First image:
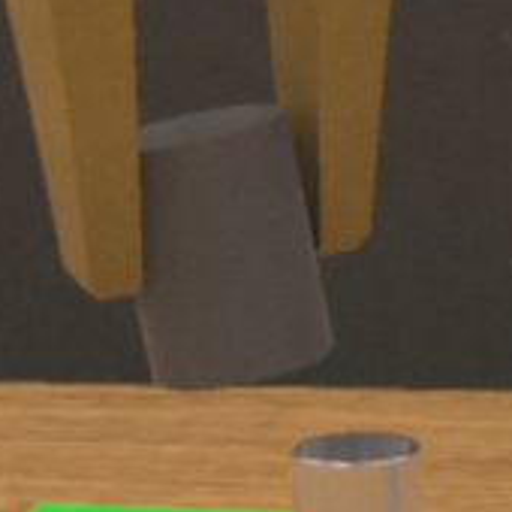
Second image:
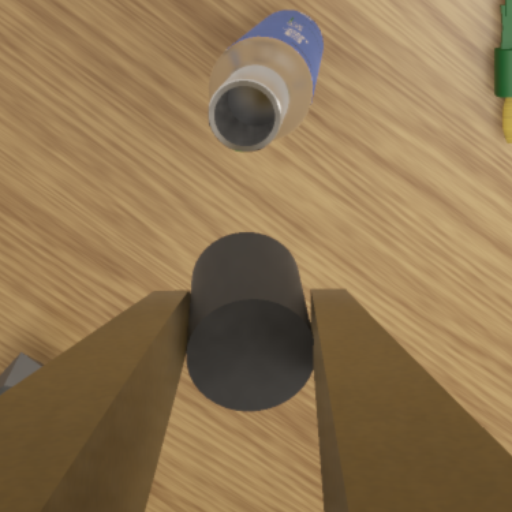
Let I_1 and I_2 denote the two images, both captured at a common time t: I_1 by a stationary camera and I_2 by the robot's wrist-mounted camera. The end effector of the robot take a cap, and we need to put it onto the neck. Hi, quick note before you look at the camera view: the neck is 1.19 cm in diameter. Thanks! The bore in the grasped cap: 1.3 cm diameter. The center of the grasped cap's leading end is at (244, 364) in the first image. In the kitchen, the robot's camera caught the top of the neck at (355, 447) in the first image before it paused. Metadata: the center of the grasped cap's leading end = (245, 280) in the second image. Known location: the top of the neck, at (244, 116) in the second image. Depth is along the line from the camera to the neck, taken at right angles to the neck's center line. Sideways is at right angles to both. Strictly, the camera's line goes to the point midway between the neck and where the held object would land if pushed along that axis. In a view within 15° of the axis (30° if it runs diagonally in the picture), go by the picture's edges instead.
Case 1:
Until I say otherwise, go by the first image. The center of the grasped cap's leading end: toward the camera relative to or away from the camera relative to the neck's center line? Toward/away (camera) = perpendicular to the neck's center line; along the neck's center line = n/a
Away
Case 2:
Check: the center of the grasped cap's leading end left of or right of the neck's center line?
Left
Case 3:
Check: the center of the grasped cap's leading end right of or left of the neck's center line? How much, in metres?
0.0101 m left
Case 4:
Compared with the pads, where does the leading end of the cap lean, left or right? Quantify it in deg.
5° right
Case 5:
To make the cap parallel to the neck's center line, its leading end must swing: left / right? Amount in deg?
9° left
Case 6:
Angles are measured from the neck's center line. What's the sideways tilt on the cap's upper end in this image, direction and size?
Left, 9°
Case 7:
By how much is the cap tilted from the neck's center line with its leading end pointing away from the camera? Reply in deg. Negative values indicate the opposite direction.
+1
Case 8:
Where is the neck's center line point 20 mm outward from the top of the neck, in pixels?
(347, 227)
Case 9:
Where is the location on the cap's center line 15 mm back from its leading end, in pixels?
(212, 214)
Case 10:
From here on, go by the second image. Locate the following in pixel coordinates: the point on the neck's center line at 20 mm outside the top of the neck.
(226, 146)
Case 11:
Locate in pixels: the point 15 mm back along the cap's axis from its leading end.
(249, 326)
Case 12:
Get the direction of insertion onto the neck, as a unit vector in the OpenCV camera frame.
[0.06, -0.30, 0.95]
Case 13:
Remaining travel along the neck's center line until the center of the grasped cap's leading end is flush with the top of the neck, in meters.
0.0024 m
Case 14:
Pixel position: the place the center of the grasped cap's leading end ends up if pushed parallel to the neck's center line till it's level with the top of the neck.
(247, 275)
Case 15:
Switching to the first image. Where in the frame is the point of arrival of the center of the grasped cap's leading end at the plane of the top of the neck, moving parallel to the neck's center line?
(245, 388)
